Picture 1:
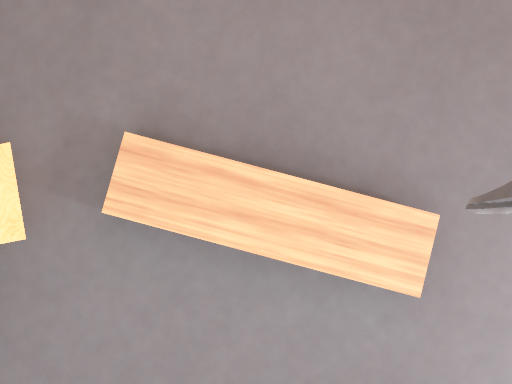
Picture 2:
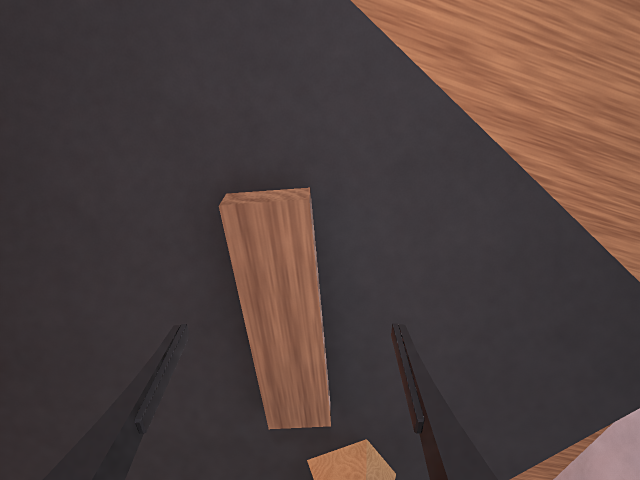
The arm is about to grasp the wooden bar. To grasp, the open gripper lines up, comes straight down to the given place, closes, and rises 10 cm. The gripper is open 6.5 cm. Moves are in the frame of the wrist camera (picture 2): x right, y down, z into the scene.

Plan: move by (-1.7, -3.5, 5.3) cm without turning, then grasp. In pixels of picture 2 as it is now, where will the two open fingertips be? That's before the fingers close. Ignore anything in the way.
(193, 226) and (333, 225)

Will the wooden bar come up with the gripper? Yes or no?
No

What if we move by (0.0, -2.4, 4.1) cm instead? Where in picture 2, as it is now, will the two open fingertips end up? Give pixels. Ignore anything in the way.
(222, 250) and (372, 249)

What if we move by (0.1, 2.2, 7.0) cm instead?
(239, 338) and (366, 338)

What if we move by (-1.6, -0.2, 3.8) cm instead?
(183, 302) and (336, 301)

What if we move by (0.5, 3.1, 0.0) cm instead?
(205, 424) and (407, 424)
